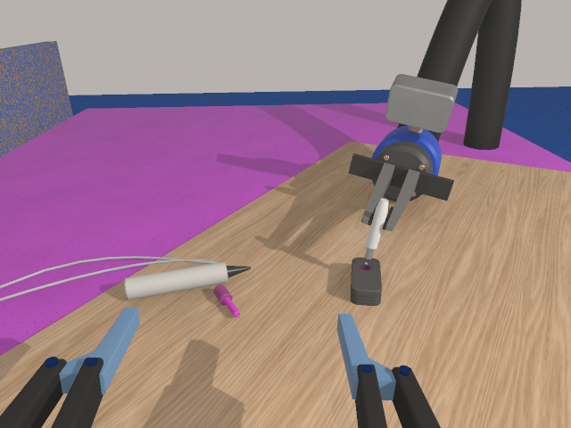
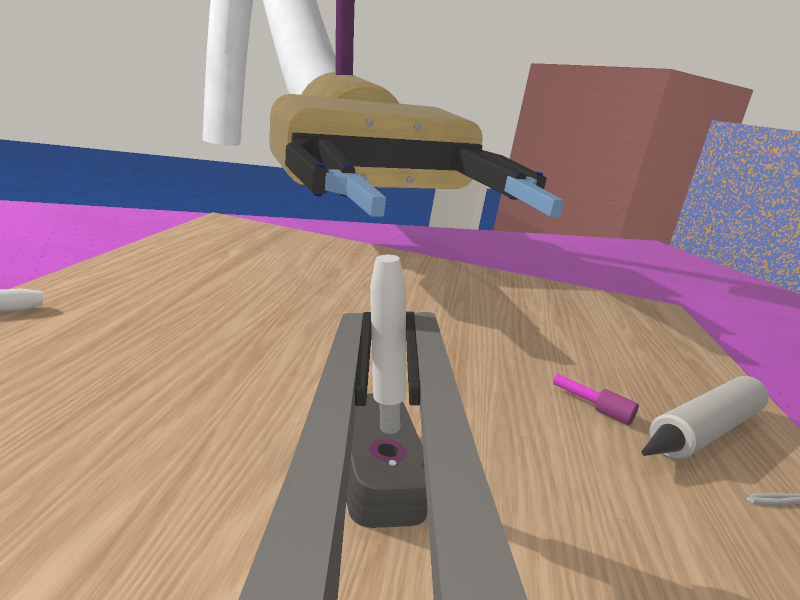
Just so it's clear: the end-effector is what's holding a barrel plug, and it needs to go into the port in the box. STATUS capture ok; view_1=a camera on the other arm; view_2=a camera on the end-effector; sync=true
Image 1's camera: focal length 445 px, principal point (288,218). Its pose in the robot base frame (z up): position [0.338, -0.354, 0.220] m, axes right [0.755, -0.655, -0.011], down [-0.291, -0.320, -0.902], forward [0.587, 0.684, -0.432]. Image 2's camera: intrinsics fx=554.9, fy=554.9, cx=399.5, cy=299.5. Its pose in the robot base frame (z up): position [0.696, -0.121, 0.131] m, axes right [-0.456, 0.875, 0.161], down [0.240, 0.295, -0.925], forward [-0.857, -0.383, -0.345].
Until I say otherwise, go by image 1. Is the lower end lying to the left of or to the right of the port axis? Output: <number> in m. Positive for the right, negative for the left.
0.001
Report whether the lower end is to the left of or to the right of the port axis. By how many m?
0.001 m right
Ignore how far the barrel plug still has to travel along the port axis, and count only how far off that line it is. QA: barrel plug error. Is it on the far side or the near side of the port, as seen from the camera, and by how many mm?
Far side, 1 mm
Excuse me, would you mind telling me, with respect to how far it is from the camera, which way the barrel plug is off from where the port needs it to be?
Too far from the camera
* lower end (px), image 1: (367,258)
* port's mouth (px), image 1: (366,267)
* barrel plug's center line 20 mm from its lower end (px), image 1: (374,235)
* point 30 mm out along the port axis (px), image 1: (368,233)
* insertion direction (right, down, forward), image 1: [0.01, 0.90, 0.43]
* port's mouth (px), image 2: (388,450)
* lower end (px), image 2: (390,429)
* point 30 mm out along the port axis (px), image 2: (405,355)
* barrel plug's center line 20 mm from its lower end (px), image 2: (389,366)
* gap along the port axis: 0.008 m
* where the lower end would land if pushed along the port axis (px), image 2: (386,452)
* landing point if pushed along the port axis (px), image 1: (367,266)
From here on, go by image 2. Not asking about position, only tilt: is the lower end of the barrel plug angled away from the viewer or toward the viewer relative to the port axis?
away
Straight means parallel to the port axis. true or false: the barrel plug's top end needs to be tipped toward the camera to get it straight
false
